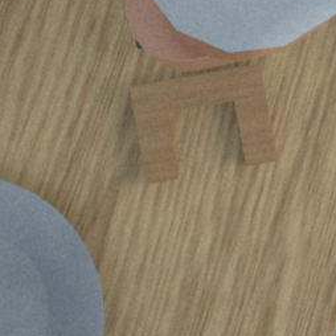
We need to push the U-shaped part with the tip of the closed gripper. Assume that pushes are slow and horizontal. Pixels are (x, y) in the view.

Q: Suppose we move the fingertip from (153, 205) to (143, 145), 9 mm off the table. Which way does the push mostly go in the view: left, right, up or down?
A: up

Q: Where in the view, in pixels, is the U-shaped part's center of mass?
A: (201, 114)

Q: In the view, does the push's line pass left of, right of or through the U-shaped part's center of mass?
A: Left of it

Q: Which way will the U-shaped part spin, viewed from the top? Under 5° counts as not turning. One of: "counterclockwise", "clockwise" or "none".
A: clockwise
